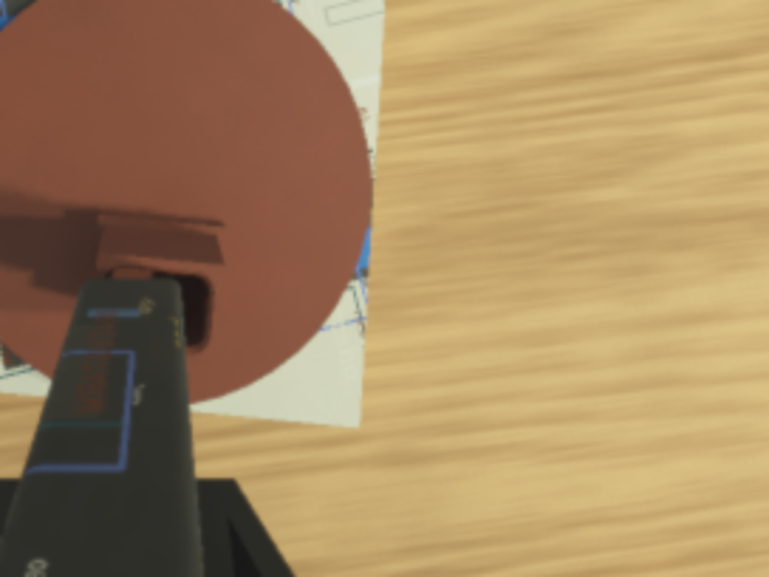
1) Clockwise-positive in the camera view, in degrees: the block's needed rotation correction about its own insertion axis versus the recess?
5.4°

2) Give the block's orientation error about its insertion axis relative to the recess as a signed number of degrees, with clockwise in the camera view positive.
-5.4°

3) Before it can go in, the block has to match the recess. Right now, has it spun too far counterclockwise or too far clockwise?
counterclockwise

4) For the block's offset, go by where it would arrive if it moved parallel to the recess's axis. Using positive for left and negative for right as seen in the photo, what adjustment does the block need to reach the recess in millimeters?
-5.3 mm

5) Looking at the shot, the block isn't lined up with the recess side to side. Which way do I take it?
Right

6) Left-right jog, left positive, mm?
-5.3 mm
